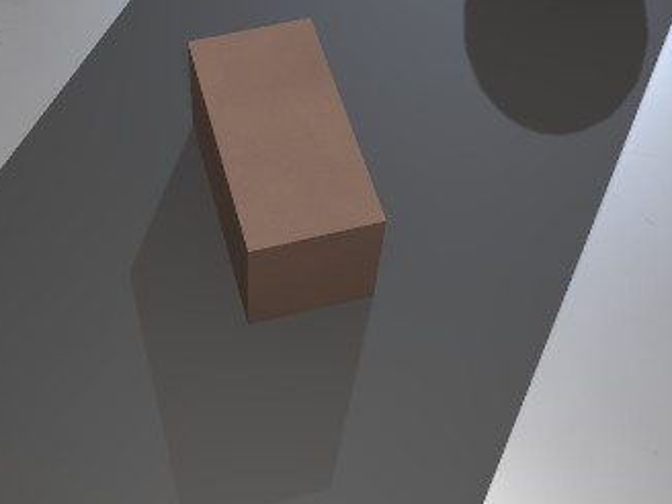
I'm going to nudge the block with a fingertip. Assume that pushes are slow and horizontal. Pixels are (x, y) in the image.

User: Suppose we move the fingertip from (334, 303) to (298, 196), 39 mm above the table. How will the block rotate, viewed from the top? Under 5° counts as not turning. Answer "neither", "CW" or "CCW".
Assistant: neither
